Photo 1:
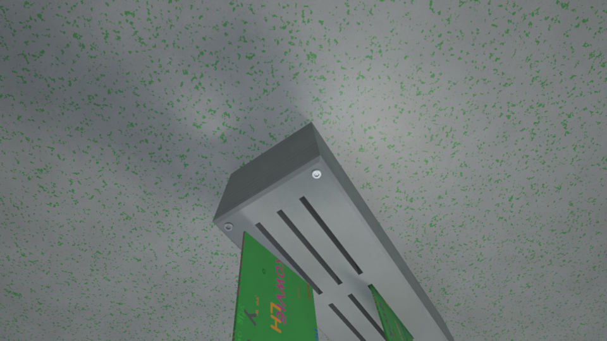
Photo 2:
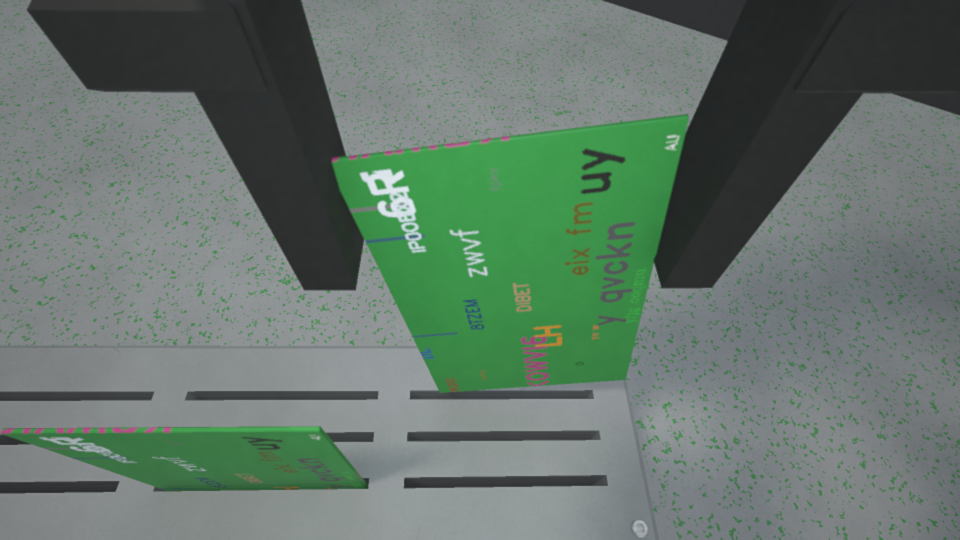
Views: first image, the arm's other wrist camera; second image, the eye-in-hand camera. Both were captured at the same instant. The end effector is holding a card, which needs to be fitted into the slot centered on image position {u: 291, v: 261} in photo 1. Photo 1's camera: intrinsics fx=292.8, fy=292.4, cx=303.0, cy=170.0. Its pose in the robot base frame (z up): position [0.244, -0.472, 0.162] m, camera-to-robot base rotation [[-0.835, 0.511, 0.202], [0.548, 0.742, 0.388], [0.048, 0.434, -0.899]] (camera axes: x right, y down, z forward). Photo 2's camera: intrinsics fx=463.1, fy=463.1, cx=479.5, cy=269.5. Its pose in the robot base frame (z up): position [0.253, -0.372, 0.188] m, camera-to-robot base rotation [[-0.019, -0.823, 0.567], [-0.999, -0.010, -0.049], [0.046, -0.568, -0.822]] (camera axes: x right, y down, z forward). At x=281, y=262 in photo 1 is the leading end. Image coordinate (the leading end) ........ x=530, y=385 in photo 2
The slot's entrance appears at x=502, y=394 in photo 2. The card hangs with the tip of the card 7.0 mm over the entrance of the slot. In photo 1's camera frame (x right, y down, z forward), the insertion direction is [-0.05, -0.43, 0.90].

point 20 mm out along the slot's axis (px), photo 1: x=291, y=294
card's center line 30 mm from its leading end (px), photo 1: x=283, y=328
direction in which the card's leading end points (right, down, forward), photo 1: [-0.08, -0.60, 0.80]
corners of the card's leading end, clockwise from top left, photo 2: x=444, y=390, x=620, y=377, x=620, y=380, x=444, y=392
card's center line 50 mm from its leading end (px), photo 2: x=518, y=283
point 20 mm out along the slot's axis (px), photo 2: x=509, y=369
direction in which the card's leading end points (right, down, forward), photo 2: [0.14, 0.62, 0.77]
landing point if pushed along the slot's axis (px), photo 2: x=527, y=393
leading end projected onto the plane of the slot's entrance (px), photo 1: x=281, y=251
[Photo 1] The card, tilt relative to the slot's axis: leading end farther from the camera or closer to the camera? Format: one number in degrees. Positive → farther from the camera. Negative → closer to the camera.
-11
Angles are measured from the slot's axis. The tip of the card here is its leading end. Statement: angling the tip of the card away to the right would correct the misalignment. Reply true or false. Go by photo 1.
true
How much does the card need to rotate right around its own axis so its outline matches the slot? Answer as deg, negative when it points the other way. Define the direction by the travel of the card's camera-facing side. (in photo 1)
0
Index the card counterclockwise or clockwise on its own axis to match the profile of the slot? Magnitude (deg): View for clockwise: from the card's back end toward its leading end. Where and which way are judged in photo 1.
0°
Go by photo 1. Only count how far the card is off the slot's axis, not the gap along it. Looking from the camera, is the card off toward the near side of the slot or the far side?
Near side
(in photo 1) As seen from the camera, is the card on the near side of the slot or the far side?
near
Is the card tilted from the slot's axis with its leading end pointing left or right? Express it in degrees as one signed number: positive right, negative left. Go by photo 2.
11
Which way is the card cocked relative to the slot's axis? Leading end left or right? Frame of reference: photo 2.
right
